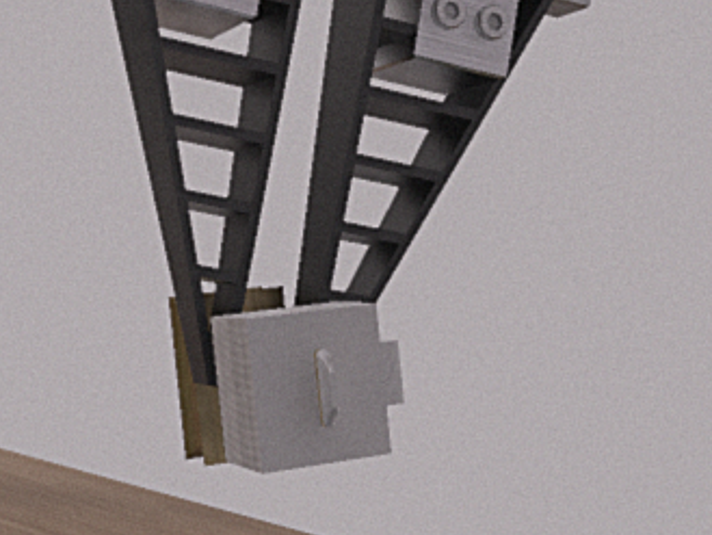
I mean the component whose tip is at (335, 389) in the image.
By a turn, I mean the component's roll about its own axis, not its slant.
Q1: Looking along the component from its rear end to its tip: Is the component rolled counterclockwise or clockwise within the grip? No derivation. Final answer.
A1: clockwise
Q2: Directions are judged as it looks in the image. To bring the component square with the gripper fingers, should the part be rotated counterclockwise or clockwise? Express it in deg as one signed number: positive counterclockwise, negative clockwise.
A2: -16.1
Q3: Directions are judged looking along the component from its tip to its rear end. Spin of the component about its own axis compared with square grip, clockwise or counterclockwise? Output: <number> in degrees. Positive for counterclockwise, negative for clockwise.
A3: 16.1
